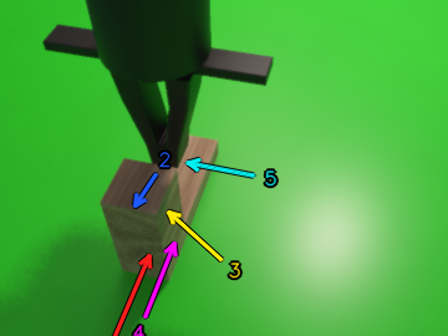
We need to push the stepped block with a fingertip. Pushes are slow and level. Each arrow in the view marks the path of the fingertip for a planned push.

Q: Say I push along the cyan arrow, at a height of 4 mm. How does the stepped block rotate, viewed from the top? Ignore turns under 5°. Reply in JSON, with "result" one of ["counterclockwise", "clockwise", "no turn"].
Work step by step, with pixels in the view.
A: The push goes from [253, 175] to [188, 163].
In the view, it goes mostly left.
The center of mass is at [160, 207]. Projected to the push's height, it's at [163, 226].
The push's line passes above the center of mass.
Pushing left, above the center of mass, turns it counterclockwise.
Answer: {"result": "counterclockwise"}
